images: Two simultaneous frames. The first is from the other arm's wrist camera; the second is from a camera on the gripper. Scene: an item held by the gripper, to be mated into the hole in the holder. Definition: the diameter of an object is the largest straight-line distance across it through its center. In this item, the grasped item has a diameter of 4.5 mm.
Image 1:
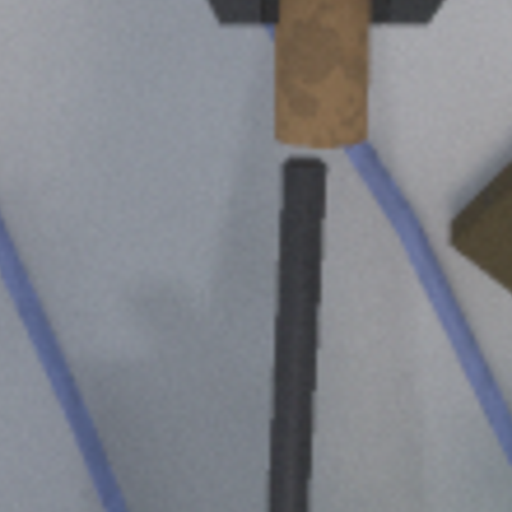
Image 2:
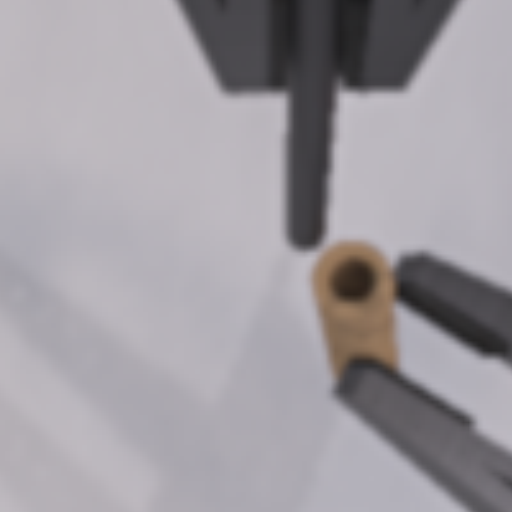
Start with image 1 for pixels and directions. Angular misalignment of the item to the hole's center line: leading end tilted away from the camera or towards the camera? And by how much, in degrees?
away, 4°

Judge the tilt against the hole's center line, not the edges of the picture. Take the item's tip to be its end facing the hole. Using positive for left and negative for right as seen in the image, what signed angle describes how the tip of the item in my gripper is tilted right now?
-2°

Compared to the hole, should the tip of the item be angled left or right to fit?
Left.

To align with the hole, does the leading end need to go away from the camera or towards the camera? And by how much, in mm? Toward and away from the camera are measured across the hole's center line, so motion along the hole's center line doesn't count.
towards, 6 mm

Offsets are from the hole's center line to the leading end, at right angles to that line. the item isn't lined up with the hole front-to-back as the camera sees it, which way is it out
back, away from the camera
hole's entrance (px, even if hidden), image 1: (321, 137)
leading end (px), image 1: (305, 158)
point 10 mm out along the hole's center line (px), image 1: (320, 238)
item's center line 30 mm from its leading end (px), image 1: (291, 442)
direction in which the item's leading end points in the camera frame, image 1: [0.04, -0.94, -0.33]
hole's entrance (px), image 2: (351, 278)
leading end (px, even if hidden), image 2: (305, 234)
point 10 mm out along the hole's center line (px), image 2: (347, 248)
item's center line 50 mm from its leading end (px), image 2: (315, 19)
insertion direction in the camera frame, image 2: [0.10, 0.20, 0.97]
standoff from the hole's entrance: 4 mm
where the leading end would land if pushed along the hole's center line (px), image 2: (307, 244)
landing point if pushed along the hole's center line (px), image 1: (305, 123)
